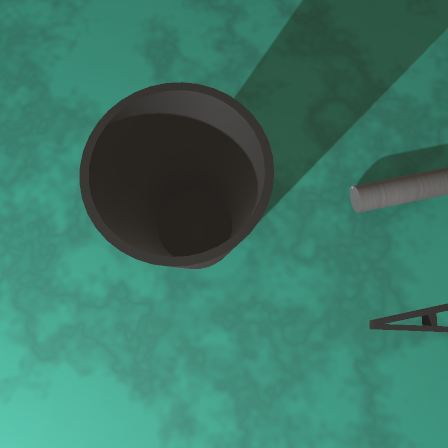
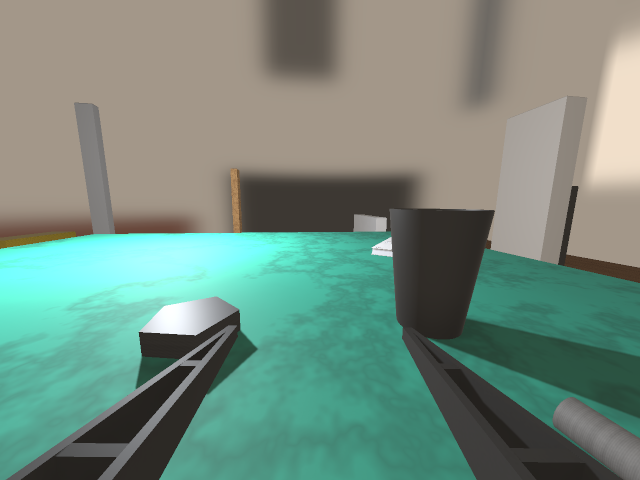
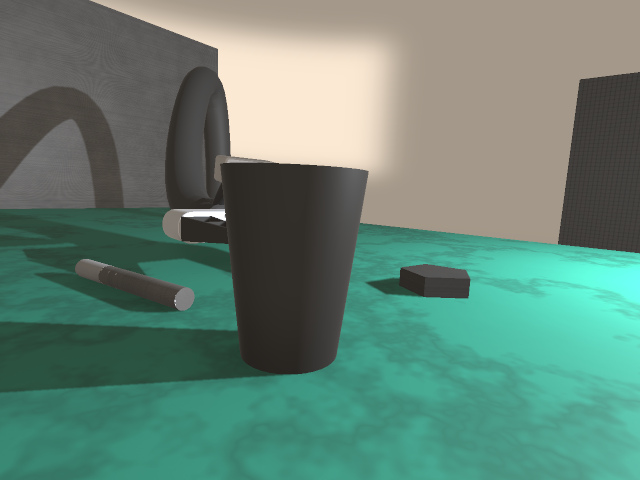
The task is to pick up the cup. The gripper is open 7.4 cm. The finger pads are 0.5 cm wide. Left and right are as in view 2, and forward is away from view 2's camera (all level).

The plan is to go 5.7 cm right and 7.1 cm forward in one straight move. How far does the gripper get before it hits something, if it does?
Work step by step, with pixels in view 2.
Path of the gripper's tip: (319, 332) to (395, 280)
Height above the table: 4.3 cm to 4.3 cm
After 7.6 cm, a finger hits the cup at (446, 283).
Answer: About 7.6 cm
